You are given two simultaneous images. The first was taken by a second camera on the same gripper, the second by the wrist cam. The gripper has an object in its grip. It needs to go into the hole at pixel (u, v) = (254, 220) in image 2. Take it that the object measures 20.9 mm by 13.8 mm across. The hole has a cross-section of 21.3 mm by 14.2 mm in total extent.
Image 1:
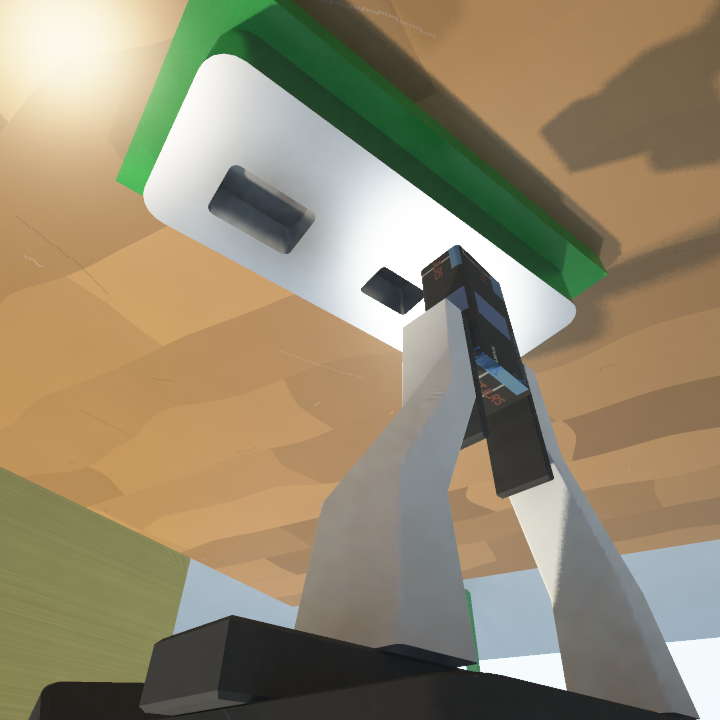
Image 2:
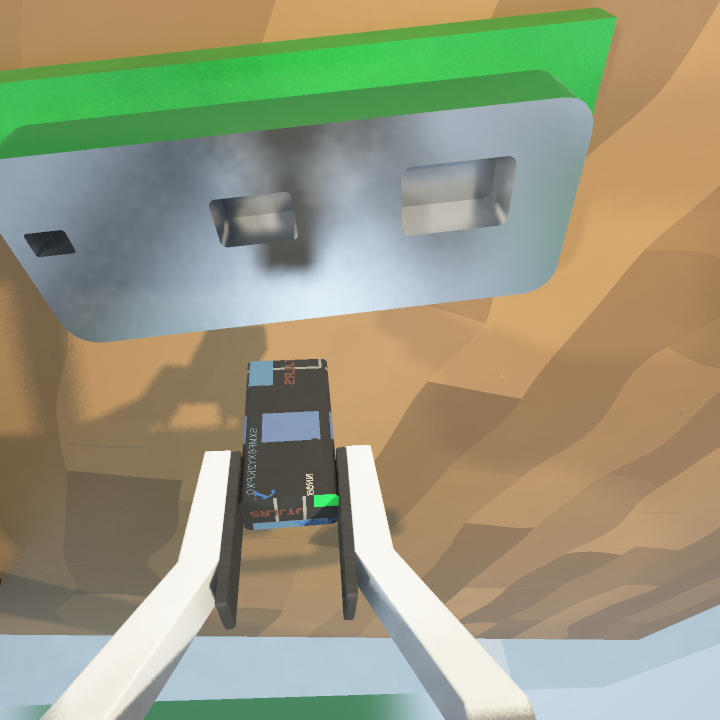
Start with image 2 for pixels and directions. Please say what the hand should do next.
Turn the object 7 degrees counterclockwise, as seen from its rear end. Shift the object 0.0105 m left and 0.0310 m closer to the camera. Then push it straight in.

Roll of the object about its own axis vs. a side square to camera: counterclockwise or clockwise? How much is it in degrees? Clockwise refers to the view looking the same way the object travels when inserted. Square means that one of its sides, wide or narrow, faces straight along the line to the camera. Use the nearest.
Counterclockwise, 2 degrees

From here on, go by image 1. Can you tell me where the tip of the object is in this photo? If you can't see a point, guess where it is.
(460, 279)

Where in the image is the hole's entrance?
(393, 292)

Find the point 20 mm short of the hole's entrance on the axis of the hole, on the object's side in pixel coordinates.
(395, 330)

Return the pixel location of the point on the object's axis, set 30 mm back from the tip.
(476, 355)

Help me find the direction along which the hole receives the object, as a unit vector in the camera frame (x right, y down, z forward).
[0.01, -0.74, 0.67]

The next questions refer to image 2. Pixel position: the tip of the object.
(288, 377)

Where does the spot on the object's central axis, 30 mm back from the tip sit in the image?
(290, 473)

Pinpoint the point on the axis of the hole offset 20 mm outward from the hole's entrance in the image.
(250, 264)

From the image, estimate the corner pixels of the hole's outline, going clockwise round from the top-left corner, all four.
(207, 200), (290, 191), (299, 239), (222, 248)

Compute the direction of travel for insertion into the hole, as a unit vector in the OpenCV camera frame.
[-0.10, -0.71, 0.69]

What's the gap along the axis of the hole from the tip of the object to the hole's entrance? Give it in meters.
0.0273 m

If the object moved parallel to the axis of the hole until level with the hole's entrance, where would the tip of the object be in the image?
(288, 312)

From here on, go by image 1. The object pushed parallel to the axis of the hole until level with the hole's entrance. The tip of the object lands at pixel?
(450, 225)

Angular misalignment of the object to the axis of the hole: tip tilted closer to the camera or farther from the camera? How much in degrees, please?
Farther, 1 degree

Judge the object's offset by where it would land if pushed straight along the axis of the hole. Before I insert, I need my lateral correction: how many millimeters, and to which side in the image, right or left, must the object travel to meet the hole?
21.6 mm, left

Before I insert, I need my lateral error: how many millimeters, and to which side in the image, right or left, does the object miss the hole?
21.6 mm, right
